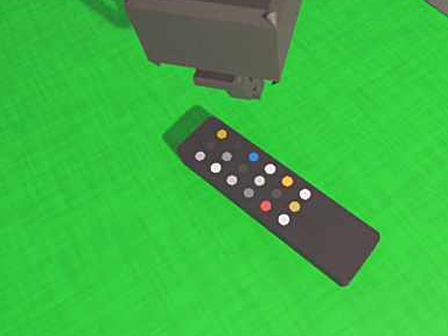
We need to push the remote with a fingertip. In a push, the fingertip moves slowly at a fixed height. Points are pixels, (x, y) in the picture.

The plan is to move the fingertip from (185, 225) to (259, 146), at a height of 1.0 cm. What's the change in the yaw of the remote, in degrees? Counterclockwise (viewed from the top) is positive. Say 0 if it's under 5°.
-34
